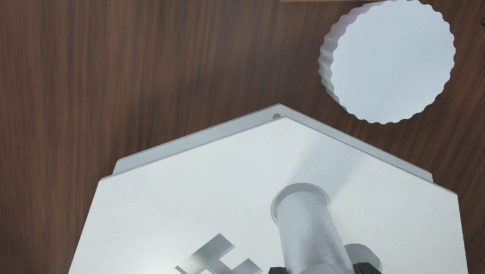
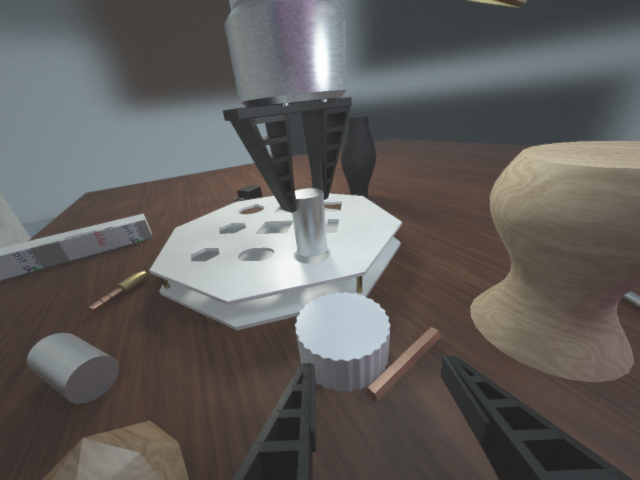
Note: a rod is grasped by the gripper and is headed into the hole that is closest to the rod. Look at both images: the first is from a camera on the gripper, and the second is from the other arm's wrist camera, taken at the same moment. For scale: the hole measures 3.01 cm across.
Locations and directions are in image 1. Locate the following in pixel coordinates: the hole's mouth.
(300, 209)
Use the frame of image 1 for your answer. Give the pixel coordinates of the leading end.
(301, 213)
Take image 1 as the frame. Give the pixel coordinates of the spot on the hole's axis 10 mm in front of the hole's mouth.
(303, 220)
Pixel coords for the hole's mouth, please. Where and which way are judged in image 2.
(311, 253)
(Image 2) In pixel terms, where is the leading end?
(312, 249)
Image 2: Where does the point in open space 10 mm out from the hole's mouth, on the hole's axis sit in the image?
(310, 244)
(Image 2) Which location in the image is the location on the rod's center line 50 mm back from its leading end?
(306, 194)
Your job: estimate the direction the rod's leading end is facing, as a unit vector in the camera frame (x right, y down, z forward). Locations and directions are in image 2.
[0.10, 0.88, 0.47]
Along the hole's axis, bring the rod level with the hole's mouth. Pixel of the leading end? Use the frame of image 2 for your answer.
(312, 253)
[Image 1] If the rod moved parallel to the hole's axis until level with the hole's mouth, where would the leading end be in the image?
(300, 208)
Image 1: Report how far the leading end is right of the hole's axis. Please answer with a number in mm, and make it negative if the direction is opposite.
0
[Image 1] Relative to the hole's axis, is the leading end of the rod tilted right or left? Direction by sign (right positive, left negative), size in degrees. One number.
0
